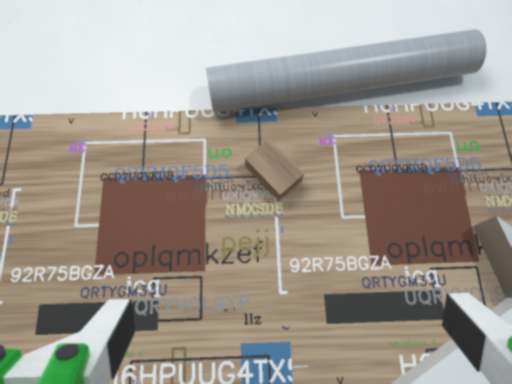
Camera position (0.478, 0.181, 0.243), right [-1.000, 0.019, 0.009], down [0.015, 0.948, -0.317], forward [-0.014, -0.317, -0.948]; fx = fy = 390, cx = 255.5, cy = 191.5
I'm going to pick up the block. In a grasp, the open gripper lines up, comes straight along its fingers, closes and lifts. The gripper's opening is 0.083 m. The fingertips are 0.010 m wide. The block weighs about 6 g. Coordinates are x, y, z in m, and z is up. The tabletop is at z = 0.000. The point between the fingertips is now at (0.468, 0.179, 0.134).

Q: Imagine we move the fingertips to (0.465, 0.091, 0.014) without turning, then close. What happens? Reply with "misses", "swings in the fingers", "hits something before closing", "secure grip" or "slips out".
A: slips out

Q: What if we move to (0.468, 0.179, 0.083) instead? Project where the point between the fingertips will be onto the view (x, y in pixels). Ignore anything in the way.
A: (277, 315)

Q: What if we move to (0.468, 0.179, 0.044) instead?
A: (272, 317)

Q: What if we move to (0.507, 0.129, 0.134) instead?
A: (155, 144)
